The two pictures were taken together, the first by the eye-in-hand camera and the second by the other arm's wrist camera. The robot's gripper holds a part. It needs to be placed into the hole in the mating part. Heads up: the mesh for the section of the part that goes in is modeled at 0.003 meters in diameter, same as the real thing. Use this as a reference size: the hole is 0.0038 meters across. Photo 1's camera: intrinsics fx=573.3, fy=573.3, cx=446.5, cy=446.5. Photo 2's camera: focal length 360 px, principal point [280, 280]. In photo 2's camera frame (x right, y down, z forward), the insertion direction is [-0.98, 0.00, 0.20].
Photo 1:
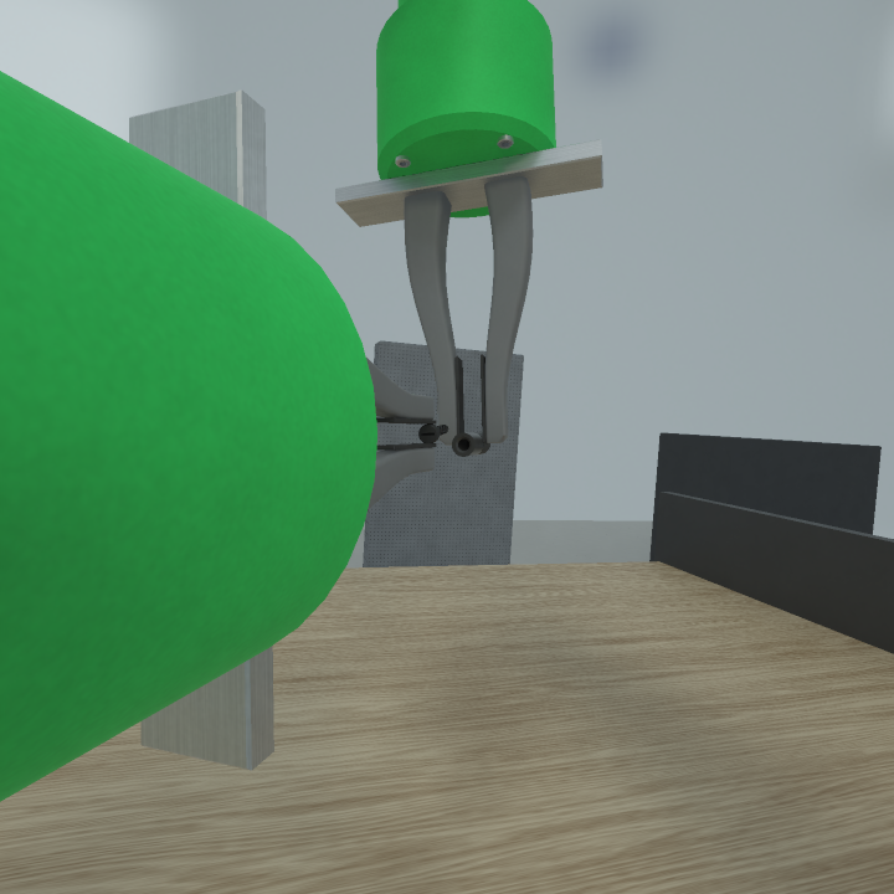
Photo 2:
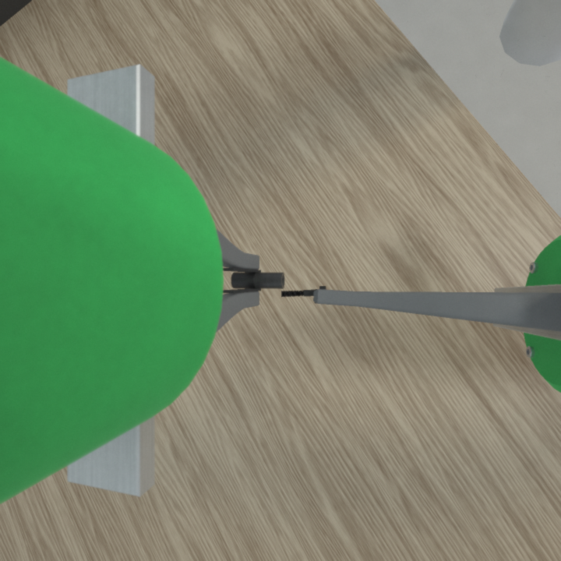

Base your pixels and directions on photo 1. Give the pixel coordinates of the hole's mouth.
[463, 444]
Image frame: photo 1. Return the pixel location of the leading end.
[444, 429]
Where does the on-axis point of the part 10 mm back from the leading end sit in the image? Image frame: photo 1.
[436, 431]
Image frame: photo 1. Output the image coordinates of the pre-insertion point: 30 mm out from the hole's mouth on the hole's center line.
[434, 447]
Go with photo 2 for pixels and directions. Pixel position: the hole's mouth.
[283, 280]
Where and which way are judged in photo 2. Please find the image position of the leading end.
[281, 293]
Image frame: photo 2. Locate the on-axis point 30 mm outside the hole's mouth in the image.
[349, 280]
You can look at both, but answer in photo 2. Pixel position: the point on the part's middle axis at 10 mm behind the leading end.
[304, 293]
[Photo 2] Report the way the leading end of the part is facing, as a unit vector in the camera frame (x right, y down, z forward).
[-0.99, 0.04, 0.12]
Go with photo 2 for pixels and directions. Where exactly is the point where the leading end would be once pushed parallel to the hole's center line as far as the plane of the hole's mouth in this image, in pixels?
[280, 293]
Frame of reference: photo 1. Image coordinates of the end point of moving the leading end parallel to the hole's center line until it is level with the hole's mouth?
[444, 429]
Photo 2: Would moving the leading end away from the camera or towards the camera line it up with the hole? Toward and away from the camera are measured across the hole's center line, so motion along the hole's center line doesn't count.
away
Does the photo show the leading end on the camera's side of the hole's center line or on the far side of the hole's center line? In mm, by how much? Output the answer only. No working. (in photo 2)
camera's side, 5.2 mm
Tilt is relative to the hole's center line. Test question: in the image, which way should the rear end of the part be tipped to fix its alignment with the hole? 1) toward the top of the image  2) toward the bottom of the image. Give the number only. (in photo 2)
2
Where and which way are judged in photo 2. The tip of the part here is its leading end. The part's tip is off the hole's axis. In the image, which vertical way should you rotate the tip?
Up
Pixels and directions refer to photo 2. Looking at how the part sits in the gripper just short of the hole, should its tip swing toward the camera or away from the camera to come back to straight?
Its tip should swing 5° away from the camera.
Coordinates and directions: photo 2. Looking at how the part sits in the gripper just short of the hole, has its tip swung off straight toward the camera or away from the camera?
Its tip has swung 5° toward the camera.
